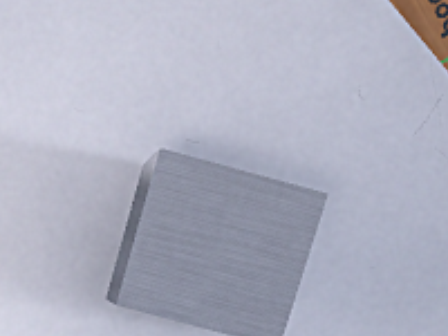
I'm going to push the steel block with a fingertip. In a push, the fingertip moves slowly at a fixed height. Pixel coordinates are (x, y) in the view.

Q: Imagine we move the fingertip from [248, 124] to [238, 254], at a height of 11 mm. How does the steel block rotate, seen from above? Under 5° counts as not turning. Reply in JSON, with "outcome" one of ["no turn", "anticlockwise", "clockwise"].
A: {"outcome": "clockwise"}
